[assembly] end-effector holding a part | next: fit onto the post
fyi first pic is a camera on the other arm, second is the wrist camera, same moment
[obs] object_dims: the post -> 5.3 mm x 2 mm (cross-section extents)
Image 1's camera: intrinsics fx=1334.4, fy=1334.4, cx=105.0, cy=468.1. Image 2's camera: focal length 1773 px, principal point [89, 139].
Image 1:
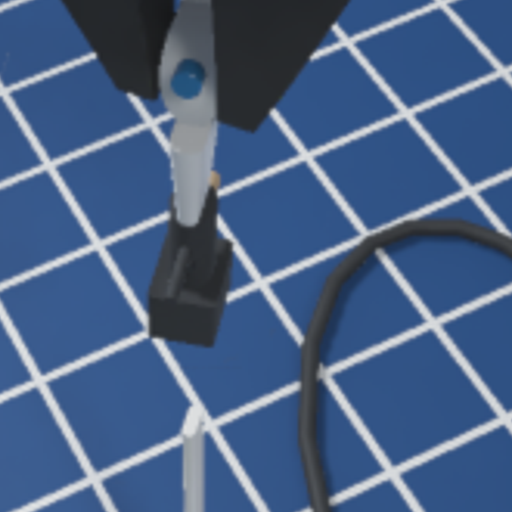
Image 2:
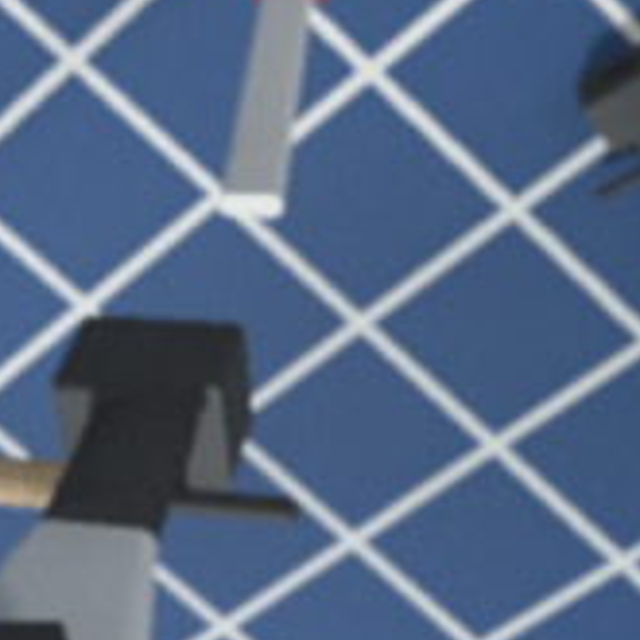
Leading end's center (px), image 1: [189, 310]
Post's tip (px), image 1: [192, 420]
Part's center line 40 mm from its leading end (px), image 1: [198, 65]
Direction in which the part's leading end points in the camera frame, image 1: [0.03, 0.58, 0.81]
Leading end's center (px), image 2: [169, 367]
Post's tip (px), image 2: [250, 205]
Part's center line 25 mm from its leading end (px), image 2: [70, 595]
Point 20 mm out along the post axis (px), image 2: [226, 341]
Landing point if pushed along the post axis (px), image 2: [202, 217]
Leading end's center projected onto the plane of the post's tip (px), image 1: [191, 395]
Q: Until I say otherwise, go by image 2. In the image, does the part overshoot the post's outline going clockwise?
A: No.
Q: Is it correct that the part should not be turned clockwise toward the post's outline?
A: No
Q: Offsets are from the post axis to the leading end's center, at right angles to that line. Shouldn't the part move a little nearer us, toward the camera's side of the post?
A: Yes
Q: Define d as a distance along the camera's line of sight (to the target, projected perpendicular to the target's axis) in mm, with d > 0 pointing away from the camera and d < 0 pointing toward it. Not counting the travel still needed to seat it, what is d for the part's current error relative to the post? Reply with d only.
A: 2.1
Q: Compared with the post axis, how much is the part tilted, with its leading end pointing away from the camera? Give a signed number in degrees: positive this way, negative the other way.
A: -1
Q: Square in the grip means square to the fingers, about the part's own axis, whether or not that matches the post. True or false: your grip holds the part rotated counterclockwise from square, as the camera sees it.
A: True
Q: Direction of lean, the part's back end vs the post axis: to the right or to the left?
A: Left
